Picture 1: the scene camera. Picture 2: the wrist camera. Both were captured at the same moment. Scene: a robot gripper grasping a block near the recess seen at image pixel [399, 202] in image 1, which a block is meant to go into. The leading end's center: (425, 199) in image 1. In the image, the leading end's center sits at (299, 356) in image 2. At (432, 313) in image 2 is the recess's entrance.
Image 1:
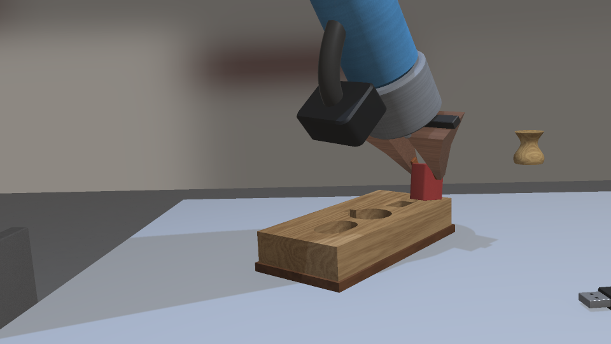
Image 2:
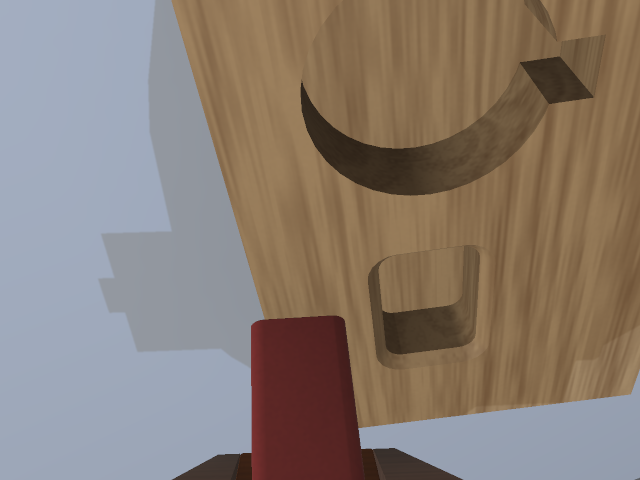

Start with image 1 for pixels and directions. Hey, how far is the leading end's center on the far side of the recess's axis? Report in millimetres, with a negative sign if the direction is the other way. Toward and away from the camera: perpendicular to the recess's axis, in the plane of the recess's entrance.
-11
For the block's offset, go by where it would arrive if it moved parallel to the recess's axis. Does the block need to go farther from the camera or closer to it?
Farther from the camera, by 11 mm.
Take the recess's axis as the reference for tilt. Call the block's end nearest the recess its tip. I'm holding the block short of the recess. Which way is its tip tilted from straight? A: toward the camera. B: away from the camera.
A
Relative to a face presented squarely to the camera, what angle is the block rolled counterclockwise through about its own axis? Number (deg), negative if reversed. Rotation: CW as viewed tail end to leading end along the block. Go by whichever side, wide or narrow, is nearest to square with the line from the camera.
-36
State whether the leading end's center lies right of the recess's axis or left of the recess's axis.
right
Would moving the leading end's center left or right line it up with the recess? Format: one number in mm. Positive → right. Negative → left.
-20
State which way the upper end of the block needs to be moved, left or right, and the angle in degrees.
Left, 4 degrees
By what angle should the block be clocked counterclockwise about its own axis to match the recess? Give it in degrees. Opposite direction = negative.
8
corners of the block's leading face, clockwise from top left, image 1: (408, 198), (427, 197), (442, 199), (424, 200)
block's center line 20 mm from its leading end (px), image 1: (427, 173)
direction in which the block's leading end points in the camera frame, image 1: [-0.04, 1.00, 0.06]
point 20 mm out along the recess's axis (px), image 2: (458, 414)
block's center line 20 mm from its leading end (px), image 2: (306, 477)
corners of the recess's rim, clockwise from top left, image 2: (378, 266), (484, 252), (477, 353), (388, 364)
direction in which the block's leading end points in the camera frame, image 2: [-0.08, -0.76, 0.65]
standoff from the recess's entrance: 5 mm
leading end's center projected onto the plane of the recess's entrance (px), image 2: (298, 332)
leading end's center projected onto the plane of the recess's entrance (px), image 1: (425, 205)
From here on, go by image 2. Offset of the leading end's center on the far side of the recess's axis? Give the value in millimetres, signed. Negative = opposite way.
0
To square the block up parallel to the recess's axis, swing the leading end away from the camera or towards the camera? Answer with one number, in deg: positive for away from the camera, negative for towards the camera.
8
